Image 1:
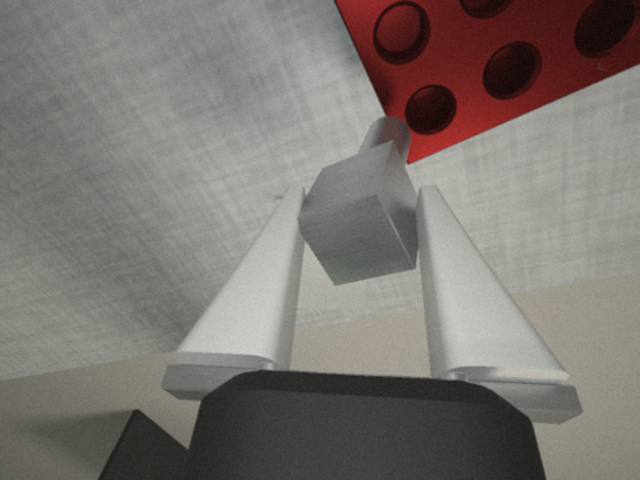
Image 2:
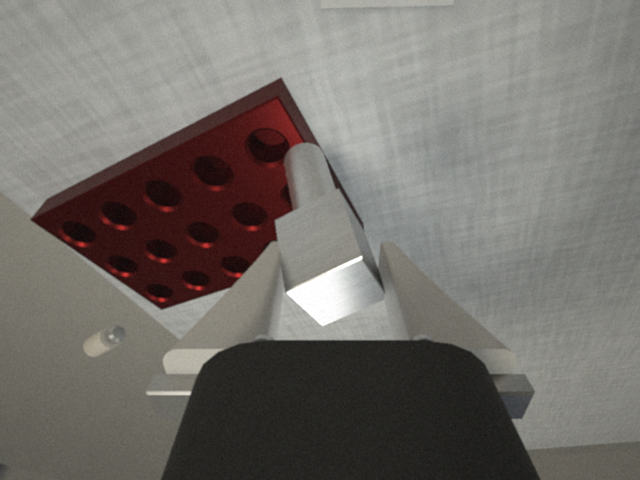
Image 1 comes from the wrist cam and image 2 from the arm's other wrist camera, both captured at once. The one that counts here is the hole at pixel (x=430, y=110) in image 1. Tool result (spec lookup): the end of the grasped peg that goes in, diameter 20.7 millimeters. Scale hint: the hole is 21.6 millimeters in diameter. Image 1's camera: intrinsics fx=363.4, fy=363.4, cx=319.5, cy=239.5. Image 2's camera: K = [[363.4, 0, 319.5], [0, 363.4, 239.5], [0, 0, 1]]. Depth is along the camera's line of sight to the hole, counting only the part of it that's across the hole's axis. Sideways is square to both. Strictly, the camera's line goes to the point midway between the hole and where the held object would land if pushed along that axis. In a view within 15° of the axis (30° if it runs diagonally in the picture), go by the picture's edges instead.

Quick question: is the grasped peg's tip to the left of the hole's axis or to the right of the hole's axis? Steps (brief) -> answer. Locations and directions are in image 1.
Tip at (388, 137), hole at (430, 110)
Gap along the axis ≈ 20.2 mm
Pushed straight in, it lands at (386, 122)
Its miss has a component of 45.6 px to the left
Scale that way ≈ 2.06 px/mm
Offset = 45.6 / 2.06 = 22.1 mm
=> left
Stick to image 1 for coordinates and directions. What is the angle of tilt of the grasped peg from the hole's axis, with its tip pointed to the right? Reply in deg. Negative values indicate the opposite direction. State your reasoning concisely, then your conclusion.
Tip at (388, 137)
50 mm back along its center line: (371, 189)
If it were straight, that would be at (396, 189)
The difference has a component of 23.0 px to the left
At about 2.75 px/mm, that's 23.0 / 2.75 = 8.4 mm
Its back end leans asin(8.4 / 50) = 10° that way, so its tip points to the right
=> 10
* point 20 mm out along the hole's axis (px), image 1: (436, 125)
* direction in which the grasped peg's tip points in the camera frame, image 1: [0.27, -0.60, 0.76]
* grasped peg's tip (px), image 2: (304, 161)
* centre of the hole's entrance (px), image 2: (267, 148)
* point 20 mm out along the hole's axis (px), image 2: (263, 169)
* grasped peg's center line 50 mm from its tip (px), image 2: (322, 228)
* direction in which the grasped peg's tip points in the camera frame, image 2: [-0.18, -0.71, 0.68]
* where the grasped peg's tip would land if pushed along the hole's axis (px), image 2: (305, 139)
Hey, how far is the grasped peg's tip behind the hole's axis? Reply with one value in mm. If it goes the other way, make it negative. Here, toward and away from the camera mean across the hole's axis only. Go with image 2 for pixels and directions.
-9.1
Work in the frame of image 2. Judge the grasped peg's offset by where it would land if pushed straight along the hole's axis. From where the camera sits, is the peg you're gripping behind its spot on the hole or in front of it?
In front
